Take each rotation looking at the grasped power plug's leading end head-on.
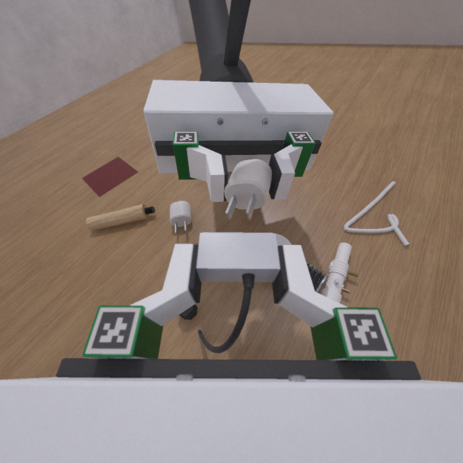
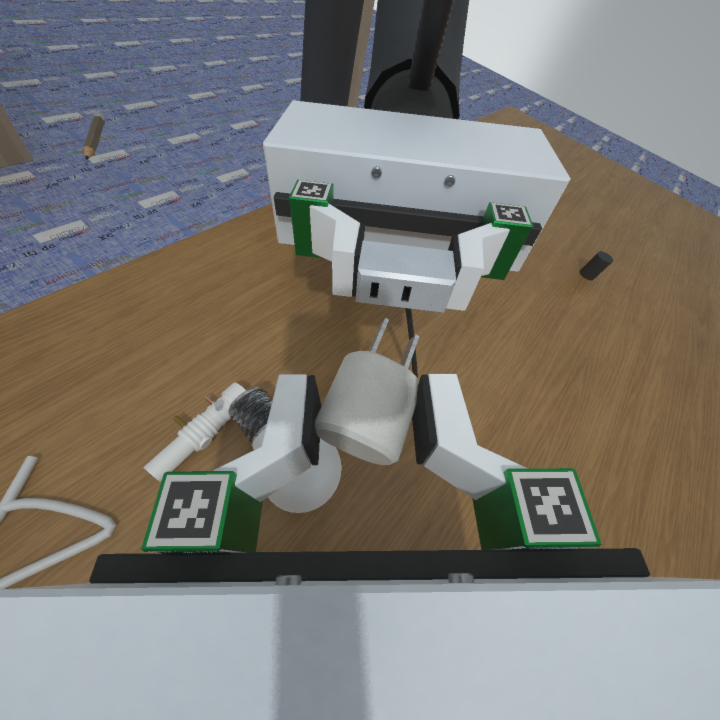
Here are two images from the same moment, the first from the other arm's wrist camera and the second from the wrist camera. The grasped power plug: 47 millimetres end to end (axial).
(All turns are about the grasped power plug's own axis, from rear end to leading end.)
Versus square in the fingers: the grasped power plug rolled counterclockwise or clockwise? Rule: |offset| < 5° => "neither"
counterclockwise
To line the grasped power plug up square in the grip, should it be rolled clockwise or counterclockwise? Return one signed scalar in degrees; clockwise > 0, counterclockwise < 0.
18.5
